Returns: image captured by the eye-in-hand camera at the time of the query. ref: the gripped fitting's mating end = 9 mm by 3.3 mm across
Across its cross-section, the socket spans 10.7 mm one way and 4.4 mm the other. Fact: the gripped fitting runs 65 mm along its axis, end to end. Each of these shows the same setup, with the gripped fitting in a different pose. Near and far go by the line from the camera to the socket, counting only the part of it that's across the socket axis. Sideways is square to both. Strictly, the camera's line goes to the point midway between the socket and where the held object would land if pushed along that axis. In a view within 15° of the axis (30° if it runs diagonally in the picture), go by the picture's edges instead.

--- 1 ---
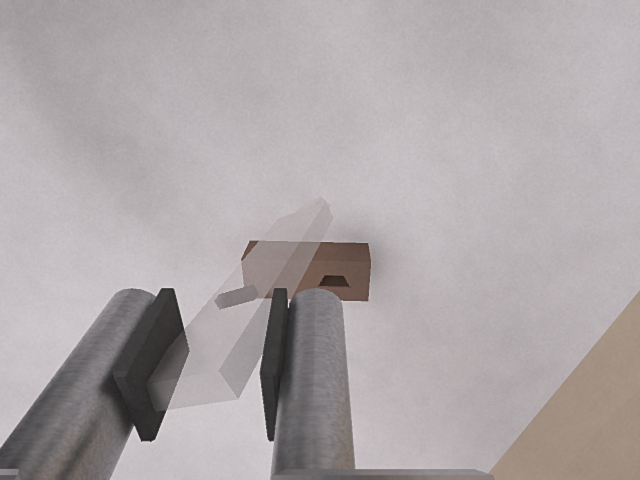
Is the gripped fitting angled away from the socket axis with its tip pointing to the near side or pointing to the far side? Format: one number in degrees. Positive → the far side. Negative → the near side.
-1

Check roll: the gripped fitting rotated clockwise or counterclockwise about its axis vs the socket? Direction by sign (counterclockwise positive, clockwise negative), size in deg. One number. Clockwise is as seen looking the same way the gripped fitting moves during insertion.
25

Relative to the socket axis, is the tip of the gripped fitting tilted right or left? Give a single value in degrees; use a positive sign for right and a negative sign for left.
11

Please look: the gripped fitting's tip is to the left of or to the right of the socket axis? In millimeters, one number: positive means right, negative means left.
-7.6
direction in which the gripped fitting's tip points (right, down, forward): [0.24, -0.44, 0.86]

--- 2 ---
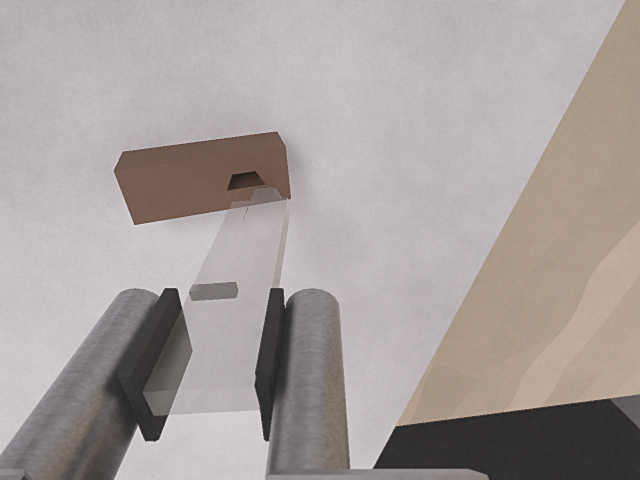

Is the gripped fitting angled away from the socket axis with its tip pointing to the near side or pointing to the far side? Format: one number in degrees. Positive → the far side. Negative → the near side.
5

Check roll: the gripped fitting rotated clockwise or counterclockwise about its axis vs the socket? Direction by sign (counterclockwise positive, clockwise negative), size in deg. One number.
2

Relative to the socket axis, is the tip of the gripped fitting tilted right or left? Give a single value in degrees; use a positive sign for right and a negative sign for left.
14

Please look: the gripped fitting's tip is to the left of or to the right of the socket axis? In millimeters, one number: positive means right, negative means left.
4.4
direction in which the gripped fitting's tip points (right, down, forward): [0.00, -0.51, 0.86]

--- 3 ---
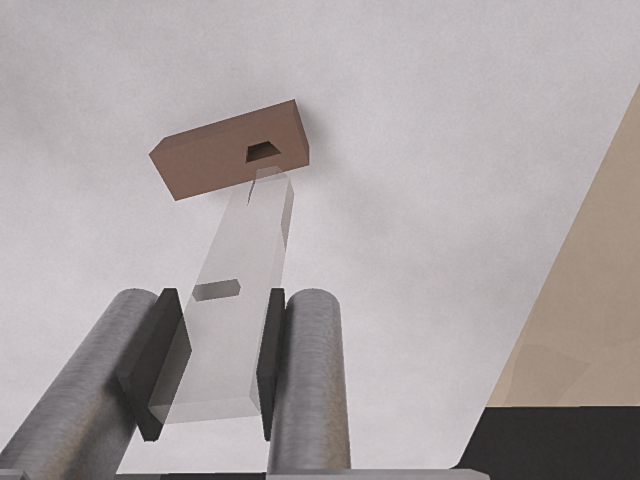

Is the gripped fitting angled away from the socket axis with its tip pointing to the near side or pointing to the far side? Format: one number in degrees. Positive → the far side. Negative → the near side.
-3

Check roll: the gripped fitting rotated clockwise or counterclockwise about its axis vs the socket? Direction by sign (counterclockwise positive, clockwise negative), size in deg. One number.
-3

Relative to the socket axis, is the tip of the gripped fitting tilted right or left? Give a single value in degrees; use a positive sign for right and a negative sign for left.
1

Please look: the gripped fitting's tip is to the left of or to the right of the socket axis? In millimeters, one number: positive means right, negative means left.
3.6
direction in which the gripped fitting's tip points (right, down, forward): [0.02, -0.61, 0.79]

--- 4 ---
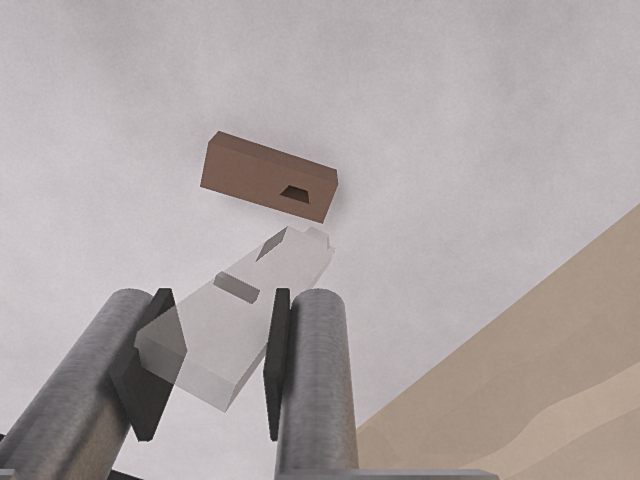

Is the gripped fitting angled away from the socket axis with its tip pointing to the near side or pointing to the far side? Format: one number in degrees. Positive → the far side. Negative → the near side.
13

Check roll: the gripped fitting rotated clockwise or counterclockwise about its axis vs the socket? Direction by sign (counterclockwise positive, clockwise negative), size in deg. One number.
-1

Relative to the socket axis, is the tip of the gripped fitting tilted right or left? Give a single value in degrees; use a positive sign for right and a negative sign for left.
16

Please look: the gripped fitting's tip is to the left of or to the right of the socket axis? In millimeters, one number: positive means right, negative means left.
7.5
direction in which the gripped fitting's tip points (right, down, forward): [0.26, -0.27, 0.93]

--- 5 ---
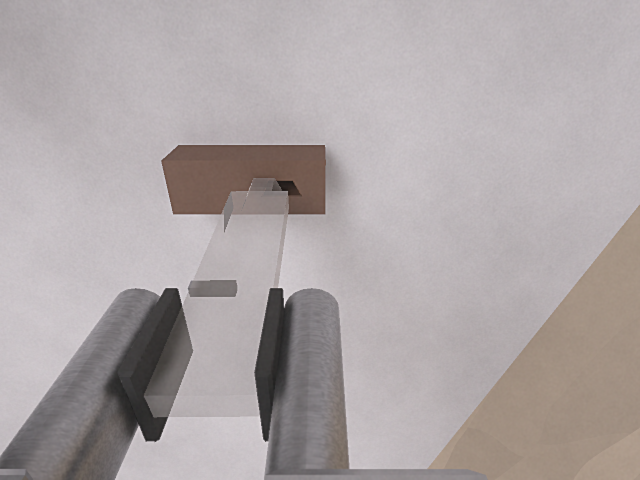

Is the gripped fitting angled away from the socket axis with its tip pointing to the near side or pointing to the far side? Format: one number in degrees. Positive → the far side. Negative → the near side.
-3

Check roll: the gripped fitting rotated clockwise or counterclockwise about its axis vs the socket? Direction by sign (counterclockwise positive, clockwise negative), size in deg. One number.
0

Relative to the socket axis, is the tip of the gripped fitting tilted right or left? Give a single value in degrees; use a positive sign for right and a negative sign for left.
-1

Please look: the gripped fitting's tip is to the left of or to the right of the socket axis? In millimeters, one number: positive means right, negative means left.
-4.7
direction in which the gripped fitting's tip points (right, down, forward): [0.00, -0.56, 0.83]

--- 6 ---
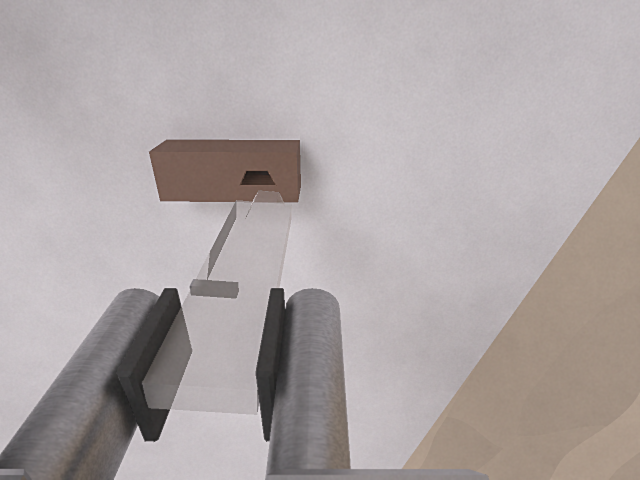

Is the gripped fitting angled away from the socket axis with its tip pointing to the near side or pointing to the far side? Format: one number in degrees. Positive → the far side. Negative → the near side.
0

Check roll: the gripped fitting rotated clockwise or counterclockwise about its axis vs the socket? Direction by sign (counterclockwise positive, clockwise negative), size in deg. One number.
-5

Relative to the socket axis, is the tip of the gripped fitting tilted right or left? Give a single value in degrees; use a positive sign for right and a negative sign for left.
0

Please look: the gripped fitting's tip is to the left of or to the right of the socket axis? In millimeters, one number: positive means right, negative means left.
5.0
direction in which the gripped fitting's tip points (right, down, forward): [0.01, -0.49, 0.87]

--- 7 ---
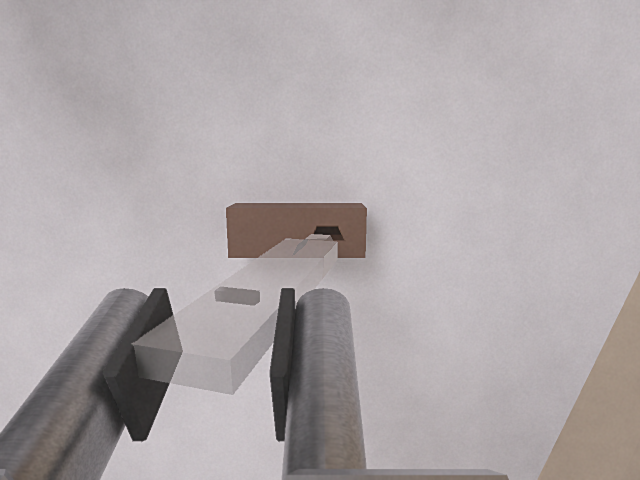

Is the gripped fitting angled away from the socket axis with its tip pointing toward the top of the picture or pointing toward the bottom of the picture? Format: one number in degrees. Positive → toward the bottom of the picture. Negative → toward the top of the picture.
-3

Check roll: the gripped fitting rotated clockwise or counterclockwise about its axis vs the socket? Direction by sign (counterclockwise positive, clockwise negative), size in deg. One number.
0

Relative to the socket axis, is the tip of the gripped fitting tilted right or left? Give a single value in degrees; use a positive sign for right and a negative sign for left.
16

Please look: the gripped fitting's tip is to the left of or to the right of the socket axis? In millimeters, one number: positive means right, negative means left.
-2.0
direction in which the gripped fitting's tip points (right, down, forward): [0.27, -0.25, 0.93]

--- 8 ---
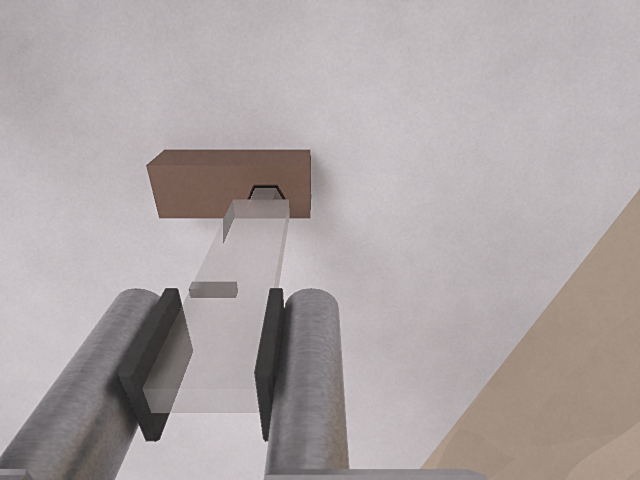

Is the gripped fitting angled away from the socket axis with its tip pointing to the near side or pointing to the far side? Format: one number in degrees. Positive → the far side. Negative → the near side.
0

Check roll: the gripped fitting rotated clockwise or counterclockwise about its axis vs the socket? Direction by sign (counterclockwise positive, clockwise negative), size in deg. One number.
0

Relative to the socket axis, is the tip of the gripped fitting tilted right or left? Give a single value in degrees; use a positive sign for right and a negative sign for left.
0

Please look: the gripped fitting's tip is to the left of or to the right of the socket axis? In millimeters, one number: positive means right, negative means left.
0.0
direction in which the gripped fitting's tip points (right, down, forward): [0.00, -0.51, 0.86]
